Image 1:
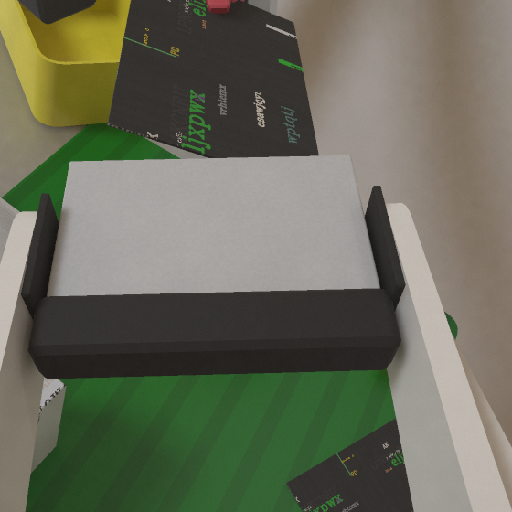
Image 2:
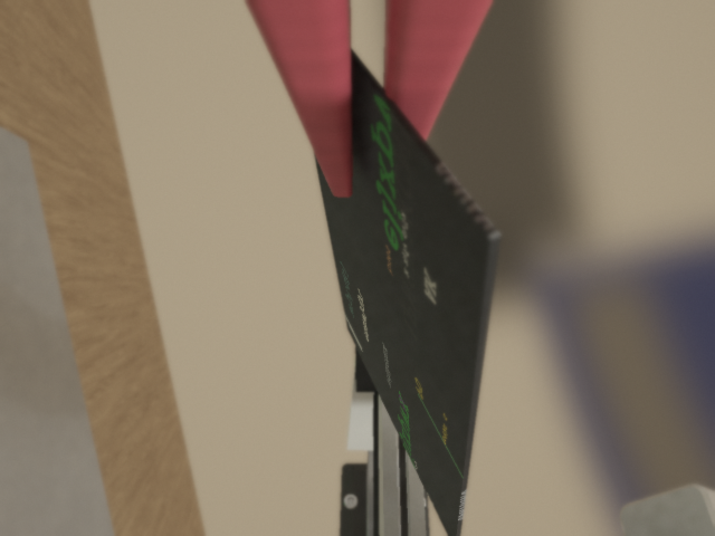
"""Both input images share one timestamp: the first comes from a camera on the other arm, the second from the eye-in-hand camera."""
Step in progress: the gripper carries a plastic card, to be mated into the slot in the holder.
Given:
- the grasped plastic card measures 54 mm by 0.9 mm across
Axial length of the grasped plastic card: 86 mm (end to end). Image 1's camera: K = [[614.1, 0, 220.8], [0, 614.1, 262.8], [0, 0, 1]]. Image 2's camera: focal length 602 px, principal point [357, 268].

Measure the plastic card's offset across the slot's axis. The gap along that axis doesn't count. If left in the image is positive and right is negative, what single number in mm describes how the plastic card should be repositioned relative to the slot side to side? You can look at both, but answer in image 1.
+2.7 mm
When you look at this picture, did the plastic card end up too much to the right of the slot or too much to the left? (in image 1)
right
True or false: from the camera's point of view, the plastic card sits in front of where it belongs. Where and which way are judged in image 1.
False
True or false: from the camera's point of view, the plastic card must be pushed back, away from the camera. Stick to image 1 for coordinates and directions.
False
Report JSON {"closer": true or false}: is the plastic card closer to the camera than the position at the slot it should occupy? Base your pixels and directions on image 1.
{"closer": false}
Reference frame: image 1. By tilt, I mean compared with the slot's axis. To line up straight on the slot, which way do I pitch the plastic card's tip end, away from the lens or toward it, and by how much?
Away from the lens, 5°
